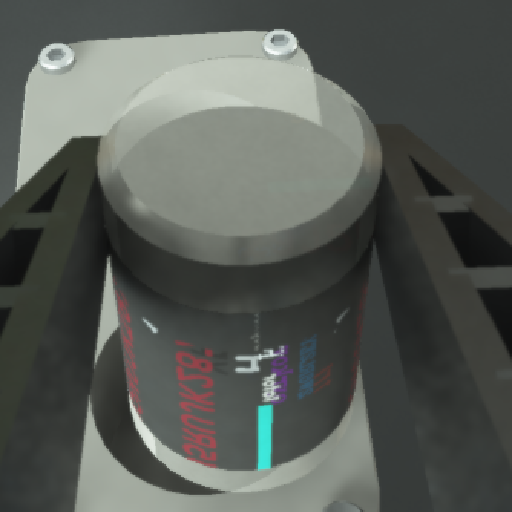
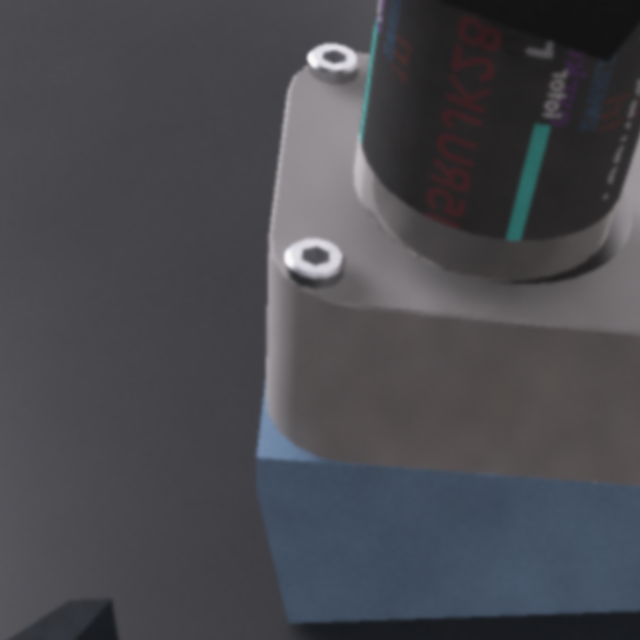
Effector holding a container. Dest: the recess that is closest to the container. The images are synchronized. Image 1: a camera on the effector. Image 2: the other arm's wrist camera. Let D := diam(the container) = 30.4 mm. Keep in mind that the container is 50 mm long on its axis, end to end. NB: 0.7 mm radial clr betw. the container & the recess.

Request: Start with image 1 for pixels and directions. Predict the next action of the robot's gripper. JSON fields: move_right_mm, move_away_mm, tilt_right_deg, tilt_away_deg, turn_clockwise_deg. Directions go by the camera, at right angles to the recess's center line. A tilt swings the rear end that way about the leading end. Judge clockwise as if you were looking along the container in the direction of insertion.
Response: {"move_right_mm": -5.2, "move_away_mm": 3.2, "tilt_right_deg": -1, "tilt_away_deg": -3, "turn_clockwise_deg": 0}

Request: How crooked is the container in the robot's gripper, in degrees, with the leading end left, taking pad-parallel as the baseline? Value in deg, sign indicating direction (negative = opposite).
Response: 1
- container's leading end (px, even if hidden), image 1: (241, 393)
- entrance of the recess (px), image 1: (203, 384)
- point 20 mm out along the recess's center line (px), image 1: (196, 306)
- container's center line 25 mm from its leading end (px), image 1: (240, 283)
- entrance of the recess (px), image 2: (503, 198)
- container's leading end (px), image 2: (481, 204)
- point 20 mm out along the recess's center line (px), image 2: (530, 49)
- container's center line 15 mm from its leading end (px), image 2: (506, 95)
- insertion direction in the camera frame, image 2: [-0.14, 0.63, 0.76]
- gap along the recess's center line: 2.5 mm
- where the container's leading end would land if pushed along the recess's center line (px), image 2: (478, 222)
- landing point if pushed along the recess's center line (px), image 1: (242, 402)
